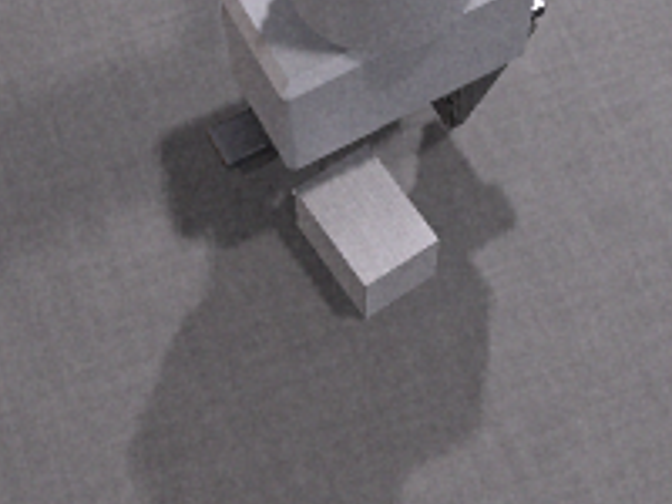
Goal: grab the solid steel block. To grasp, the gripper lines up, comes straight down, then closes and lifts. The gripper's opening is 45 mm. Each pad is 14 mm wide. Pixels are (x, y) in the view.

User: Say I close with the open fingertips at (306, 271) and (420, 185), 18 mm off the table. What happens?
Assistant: It's held firmly, and lifts cleanly.
